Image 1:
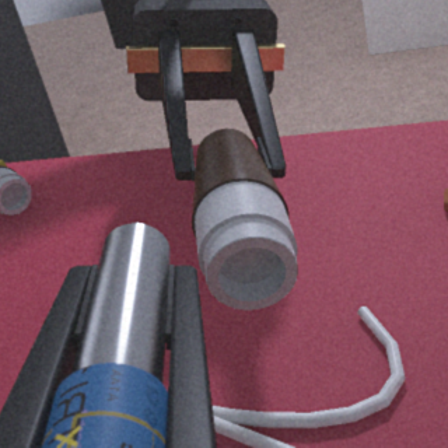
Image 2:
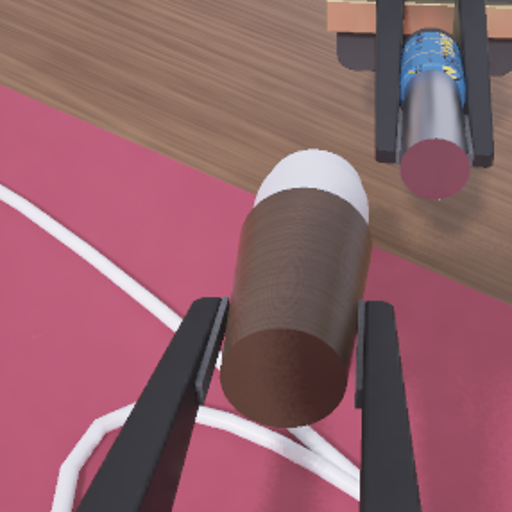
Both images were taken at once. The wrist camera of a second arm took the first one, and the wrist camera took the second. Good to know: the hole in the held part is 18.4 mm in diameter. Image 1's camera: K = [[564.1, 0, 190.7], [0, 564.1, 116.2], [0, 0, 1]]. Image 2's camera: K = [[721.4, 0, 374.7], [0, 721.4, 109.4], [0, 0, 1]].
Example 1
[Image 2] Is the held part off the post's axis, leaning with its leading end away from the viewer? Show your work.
If it were straight, the held part would be seen about 32° from end-on
It's seen about 29° from end-on
Its back end leans 32 - 29 = 3° toward the viewer, so its leading end points away from the viewer
Answer: Yes
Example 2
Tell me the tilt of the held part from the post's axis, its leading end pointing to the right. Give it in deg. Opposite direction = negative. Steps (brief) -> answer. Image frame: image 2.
Leading end at x=315, y=192
50 mm back along its center line: x=294, y=315
If it were straight, that would be at x=282, y=323
The difference has a component of 11.6 px to the right
At about 5.05 px/mm, that's 11.6 / 5.05 = 2.3 mm
Its back end leans asin(2.3 / 50) = 3° that way, so its leading end points to the left
Answer: -3
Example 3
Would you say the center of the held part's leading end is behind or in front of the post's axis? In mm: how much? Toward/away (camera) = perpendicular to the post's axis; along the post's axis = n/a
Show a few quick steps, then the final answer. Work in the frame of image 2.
Image 2: leading end at x=315, y=192, post at x=435, y=169
Image 1: leading end at x=252, y=275, post at x=136, y=252
Let g be the gap along the axis, d the offset away from image 2's camera, and s the offset to the right in image 2
s ≈ -30.2 mm
In image 2 it looks 4.9 mm out along the axis: 0.49 g + 0.86 d + 0.14 s = 4.9
In image 1 it looks -1.9 mm out along the axis: 0.59 g - 0.78 d - 0.19 s = -1.9
Solving: g = 0.6 mm, d = 10.3 mm
Answer: 10.3 mm behind
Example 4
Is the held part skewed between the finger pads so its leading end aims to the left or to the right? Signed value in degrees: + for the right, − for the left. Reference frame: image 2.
0
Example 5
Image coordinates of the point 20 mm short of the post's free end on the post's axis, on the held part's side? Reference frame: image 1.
x=142, y=211
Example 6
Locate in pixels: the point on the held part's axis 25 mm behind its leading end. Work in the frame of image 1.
x=240, y=220
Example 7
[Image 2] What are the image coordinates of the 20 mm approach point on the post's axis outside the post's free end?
x=436, y=212
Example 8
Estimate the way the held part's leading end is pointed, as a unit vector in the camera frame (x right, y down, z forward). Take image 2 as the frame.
[0.00, -0.38, 0.92]
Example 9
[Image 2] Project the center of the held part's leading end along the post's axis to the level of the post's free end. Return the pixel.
x=315, y=190
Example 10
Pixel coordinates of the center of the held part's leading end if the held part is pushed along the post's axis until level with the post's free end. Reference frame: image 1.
x=252, y=277
